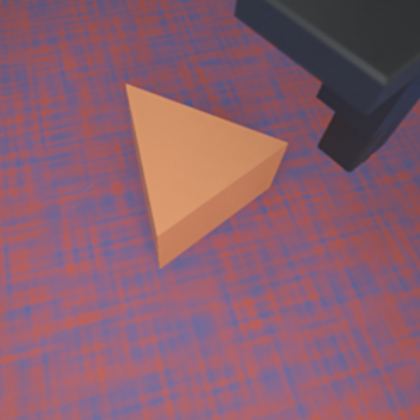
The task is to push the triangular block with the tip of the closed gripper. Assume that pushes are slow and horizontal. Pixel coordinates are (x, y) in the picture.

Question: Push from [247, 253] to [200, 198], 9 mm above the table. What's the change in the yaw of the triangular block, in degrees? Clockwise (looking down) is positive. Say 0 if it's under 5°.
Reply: 0
